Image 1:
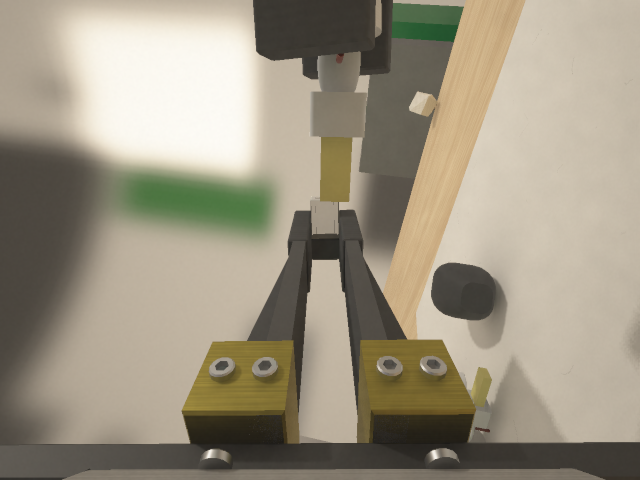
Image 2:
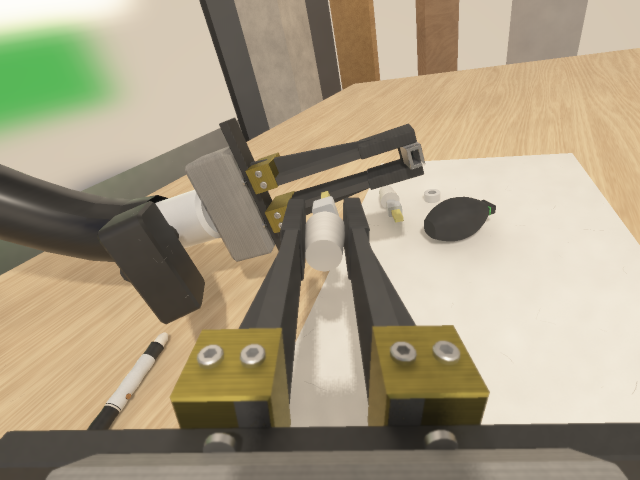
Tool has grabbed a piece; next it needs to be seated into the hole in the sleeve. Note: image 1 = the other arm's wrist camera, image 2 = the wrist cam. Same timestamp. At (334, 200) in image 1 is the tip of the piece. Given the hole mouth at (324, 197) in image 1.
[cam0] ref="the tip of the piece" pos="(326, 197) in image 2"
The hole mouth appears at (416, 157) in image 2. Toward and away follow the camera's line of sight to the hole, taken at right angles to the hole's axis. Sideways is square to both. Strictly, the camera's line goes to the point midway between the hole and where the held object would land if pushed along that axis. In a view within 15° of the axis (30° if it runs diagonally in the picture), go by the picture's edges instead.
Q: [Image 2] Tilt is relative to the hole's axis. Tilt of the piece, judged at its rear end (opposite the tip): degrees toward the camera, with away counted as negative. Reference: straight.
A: -1.6°
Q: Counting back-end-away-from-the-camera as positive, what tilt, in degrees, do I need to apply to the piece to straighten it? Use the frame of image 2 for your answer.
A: -1.6 degrees
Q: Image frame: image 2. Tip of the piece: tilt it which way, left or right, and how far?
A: 3.3° to the left
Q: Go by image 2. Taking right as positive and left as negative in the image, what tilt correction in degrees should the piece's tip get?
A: -3.3°
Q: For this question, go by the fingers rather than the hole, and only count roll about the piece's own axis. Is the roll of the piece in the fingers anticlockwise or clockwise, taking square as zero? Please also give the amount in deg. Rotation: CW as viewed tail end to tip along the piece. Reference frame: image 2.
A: Anticlockwise, 17.9 degrees
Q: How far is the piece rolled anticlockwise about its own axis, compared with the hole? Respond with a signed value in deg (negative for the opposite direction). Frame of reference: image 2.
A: -1.1
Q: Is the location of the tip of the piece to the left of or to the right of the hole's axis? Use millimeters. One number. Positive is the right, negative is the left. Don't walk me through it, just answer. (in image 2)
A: -56.4
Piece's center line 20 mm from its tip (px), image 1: (336, 125)
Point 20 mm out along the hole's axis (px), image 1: (323, 153)
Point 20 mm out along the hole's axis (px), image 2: (426, 165)
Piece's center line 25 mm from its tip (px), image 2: (325, 215)
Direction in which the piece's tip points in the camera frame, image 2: [0.04, -0.47, 0.88]
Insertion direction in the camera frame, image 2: [0.00, -0.42, 0.91]
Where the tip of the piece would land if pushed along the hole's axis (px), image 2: (326, 192)
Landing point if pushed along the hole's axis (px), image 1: (334, 232)
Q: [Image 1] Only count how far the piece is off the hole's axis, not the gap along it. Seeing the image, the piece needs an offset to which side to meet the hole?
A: The left
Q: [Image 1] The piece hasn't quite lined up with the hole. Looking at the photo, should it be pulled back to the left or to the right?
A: It should be pulled back to the left.
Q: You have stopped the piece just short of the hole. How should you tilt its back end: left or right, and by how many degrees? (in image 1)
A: Left, 2.2°
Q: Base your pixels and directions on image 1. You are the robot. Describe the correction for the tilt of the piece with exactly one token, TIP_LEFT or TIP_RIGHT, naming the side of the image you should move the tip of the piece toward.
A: TIP_RIGHT
